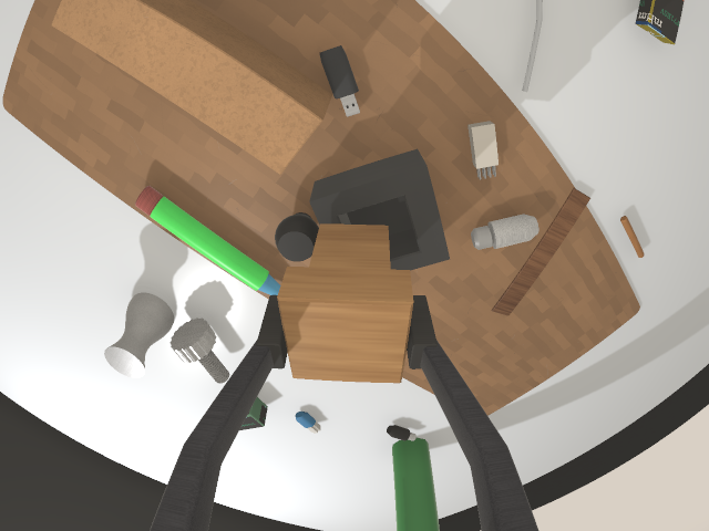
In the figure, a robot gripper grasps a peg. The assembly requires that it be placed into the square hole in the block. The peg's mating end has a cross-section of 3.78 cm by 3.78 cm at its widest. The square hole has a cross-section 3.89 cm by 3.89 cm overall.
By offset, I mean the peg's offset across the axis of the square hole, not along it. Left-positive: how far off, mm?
16 mm
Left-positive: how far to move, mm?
-16 mm
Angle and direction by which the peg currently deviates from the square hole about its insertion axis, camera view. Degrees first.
19° clockwise
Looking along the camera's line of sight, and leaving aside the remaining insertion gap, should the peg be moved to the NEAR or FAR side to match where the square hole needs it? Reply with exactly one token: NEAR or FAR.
NEAR
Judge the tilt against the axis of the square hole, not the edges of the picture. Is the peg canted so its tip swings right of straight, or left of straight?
Right
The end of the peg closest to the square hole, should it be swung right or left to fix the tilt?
It should be swung left.
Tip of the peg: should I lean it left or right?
Left.
